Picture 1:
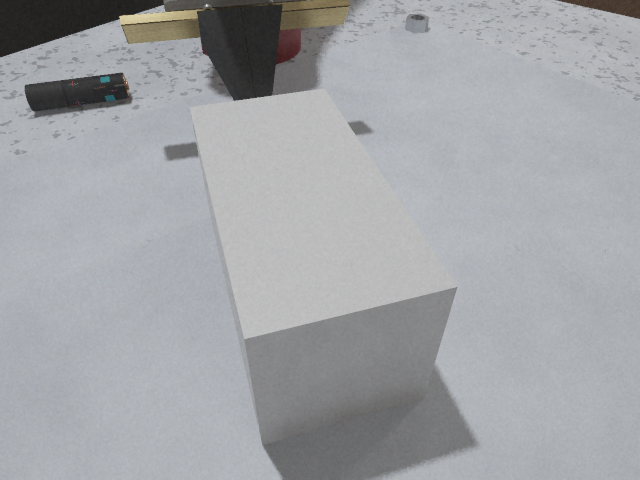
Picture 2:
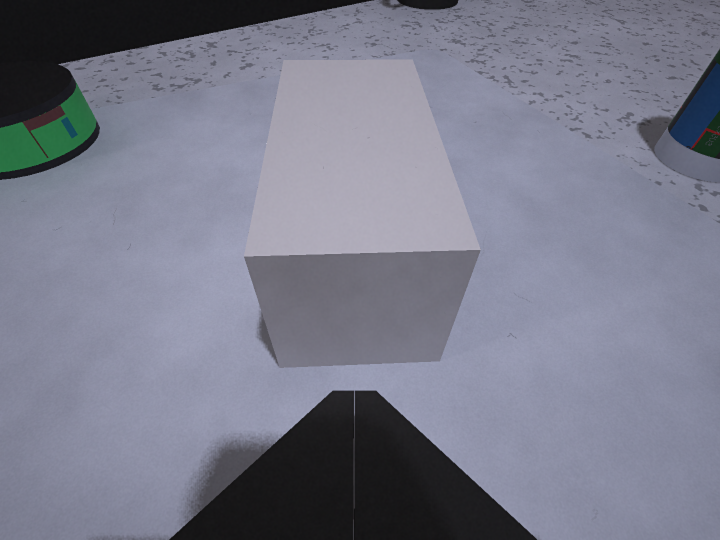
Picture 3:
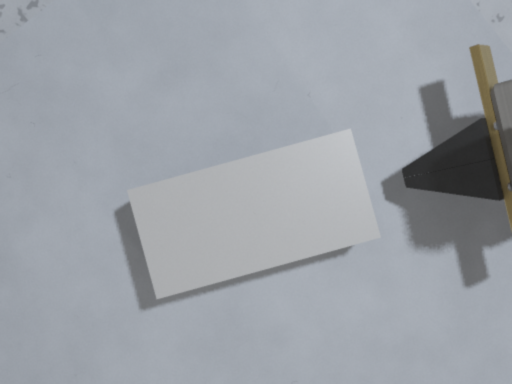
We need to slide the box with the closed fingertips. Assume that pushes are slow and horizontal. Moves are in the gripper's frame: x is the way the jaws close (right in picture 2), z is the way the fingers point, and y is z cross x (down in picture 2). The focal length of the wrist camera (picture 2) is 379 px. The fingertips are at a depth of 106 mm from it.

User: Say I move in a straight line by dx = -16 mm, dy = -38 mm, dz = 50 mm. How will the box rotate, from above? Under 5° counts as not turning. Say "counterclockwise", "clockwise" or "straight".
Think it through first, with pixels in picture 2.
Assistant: The push goes from (354, 399) to (314, 241).
In picture 2, it goes mostly up.
The center of mass is at (353, 195). Projected to the push's height, it's at (353, 190).
The push's line passes left of the center of mass.
Pushing up, left of the center of mass, turns it clockwise.
Answer: clockwise

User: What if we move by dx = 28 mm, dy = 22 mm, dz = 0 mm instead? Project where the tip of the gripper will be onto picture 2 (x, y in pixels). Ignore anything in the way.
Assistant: (448, 466)

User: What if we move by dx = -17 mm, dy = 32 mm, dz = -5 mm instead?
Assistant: (293, 508)

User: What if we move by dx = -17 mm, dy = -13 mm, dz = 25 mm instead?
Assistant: (304, 323)

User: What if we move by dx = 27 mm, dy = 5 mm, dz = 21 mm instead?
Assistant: (432, 379)

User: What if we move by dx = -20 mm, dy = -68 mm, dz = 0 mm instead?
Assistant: (274, 144)
